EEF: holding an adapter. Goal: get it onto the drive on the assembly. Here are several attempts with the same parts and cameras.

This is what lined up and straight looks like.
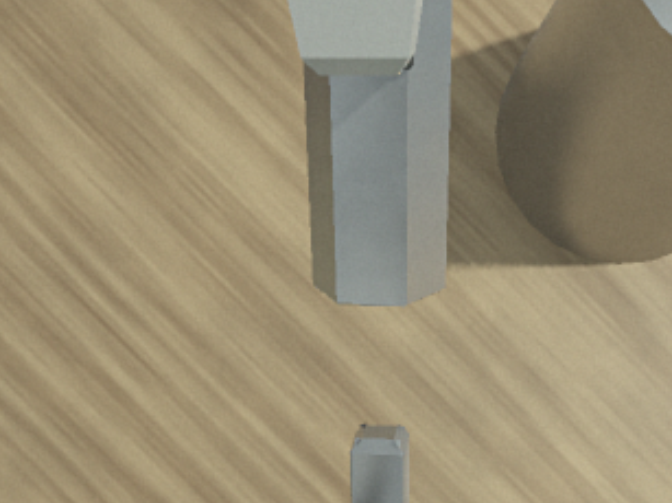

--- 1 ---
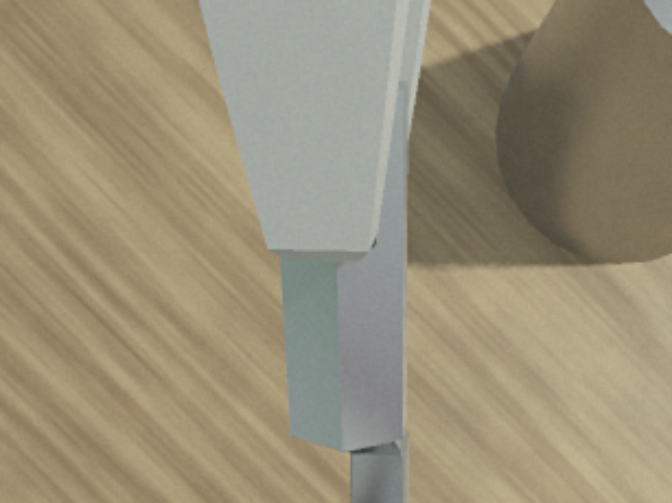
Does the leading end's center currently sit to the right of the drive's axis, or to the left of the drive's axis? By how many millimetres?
left, 3 mm
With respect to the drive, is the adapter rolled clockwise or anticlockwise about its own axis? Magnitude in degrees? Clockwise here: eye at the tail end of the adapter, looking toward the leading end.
clockwise, 28 degrees
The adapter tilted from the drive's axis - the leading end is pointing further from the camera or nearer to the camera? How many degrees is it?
0 degrees
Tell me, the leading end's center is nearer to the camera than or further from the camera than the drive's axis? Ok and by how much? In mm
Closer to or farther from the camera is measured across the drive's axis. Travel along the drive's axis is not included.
nearer, 2 mm
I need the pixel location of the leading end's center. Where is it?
[349, 426]
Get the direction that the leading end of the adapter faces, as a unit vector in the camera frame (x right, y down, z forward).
[0.01, 0.87, 0.49]

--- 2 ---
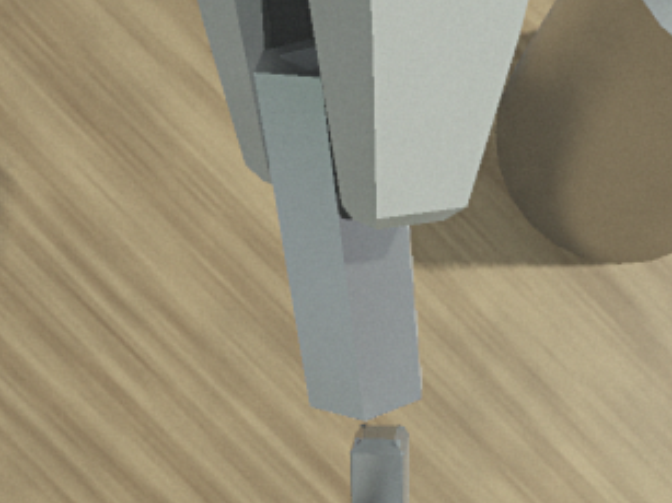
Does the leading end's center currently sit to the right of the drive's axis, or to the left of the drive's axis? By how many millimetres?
left, 1 mm
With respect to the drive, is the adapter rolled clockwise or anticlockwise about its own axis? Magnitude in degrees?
anticlockwise, 35 degrees
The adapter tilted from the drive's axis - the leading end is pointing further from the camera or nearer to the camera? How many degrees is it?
further, 10 degrees
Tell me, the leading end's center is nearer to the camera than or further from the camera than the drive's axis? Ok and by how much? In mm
0 mm
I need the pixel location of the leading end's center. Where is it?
[366, 387]
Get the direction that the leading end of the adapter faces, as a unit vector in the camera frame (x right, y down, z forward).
[0.10, 0.77, 0.63]

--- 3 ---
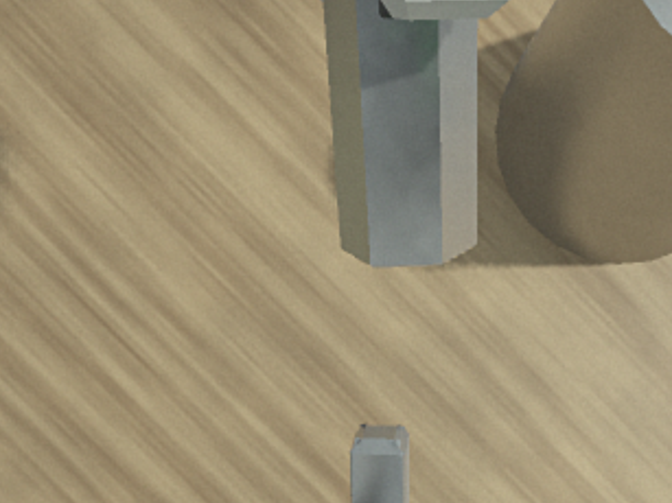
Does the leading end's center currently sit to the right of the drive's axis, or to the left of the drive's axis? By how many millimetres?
right, 3 mm
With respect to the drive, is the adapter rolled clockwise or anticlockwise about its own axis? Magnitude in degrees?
anticlockwise, 3 degrees
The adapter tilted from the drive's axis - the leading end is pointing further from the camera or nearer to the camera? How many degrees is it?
further, 3 degrees
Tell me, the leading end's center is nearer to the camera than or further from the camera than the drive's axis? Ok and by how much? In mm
0 mm
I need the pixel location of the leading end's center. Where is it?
[408, 249]
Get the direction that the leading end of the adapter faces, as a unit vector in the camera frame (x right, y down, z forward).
[0.05, 0.85, 0.53]

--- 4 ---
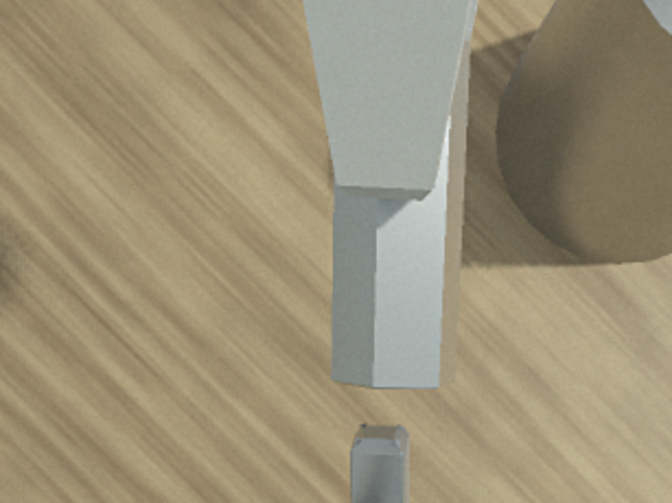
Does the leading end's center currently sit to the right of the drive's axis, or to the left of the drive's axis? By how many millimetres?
right, 2 mm
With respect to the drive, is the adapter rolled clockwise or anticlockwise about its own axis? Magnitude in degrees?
anticlockwise, 18 degrees
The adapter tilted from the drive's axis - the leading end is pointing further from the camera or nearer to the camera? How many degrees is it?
nearer, 15 degrees
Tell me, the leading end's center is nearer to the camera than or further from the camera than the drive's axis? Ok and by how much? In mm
0 mm
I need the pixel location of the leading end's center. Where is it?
[393, 382]
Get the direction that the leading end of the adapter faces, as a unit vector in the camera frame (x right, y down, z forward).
[-0.03, 0.97, 0.25]

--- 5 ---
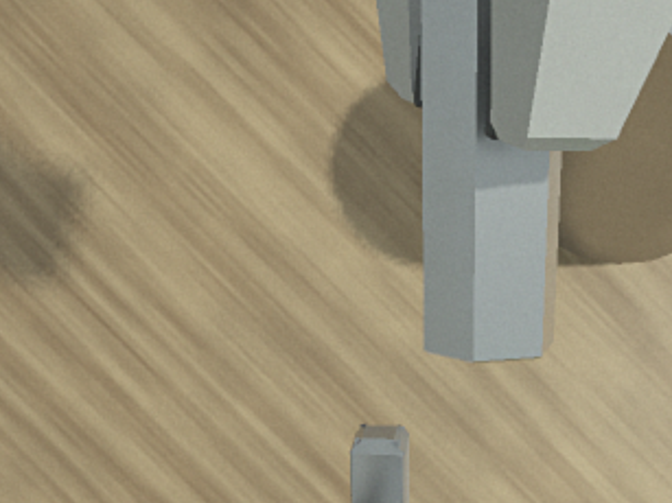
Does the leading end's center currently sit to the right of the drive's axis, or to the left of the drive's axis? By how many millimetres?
right, 12 mm
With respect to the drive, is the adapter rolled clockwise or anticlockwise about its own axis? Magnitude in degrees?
anticlockwise, 18 degrees
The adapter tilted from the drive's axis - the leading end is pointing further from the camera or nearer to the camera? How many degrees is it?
nearer, 7 degrees
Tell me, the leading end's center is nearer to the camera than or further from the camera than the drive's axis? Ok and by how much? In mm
nearer, 3 mm
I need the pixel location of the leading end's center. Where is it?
[489, 348]
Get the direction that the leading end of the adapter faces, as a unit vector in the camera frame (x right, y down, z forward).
[0.03, 0.93, 0.38]

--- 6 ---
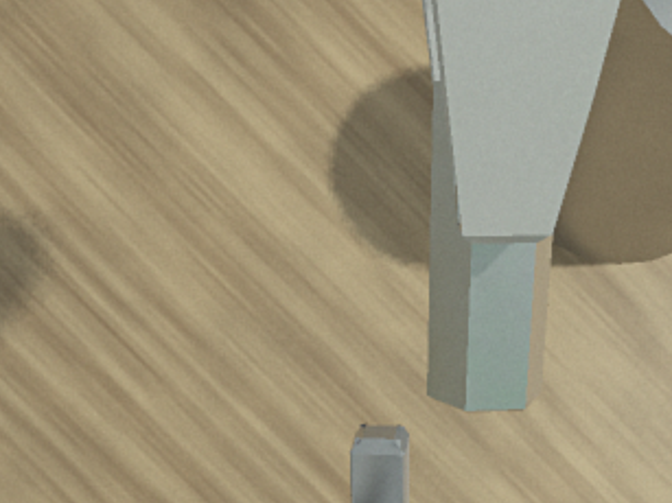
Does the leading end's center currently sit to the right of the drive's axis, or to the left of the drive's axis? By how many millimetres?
right, 12 mm
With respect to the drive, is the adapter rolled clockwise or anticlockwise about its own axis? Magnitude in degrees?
anticlockwise, 13 degrees
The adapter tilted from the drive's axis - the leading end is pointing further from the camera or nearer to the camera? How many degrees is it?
nearer, 5 degrees
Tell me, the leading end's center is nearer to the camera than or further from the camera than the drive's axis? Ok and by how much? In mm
further, 9 mm
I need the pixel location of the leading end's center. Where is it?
[484, 396]
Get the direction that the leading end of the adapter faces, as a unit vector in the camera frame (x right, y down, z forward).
[0.00, 0.91, 0.41]
